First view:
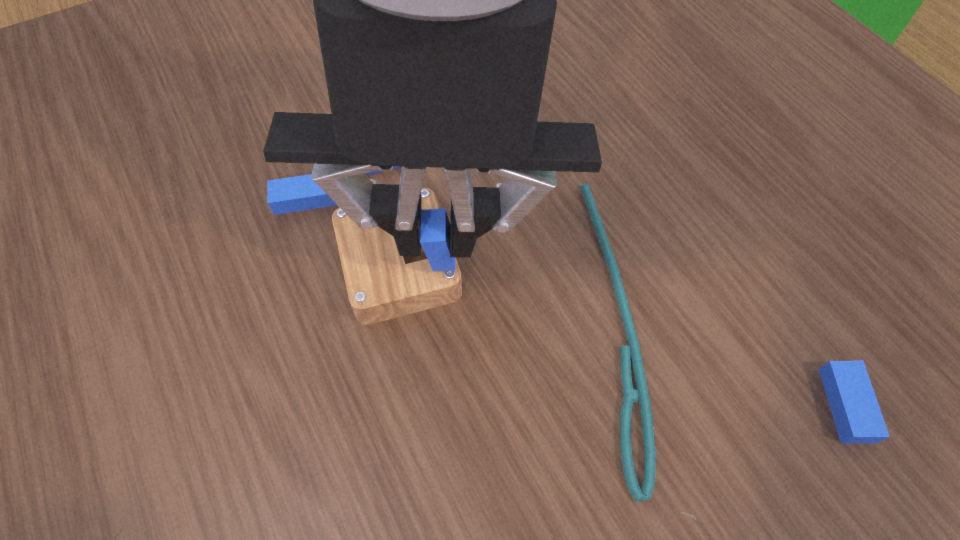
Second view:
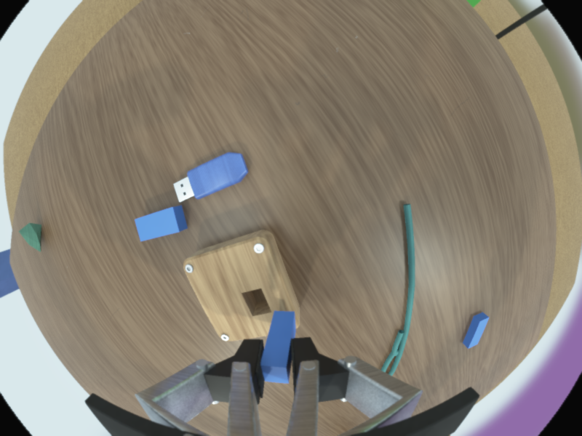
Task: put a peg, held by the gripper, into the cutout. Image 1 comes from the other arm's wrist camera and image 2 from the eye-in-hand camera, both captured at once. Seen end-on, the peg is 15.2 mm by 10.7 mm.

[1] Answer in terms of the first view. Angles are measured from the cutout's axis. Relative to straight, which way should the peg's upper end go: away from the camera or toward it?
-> Its upper end should go away from the camera.
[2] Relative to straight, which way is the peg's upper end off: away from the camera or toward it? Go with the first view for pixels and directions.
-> Its upper end is off toward the camera.
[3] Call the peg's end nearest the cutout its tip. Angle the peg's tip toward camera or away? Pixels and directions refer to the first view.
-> toward
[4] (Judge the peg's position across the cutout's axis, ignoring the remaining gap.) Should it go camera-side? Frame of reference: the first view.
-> No.
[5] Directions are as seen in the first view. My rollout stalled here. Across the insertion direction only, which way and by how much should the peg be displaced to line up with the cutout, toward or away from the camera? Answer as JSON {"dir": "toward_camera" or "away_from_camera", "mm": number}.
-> {"dir": "away_from_camera", "mm": 10.7}
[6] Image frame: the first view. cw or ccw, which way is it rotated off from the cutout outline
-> cw
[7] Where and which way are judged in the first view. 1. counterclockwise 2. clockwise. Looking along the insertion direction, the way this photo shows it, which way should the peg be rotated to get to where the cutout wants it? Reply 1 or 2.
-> 1
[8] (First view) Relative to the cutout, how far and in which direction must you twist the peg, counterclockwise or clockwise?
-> Twist it 16° counterclockwise.
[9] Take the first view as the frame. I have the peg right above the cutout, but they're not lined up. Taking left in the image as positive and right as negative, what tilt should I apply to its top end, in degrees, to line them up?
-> -6°
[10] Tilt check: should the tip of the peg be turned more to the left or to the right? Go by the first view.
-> left
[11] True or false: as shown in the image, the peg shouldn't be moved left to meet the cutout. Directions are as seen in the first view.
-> False
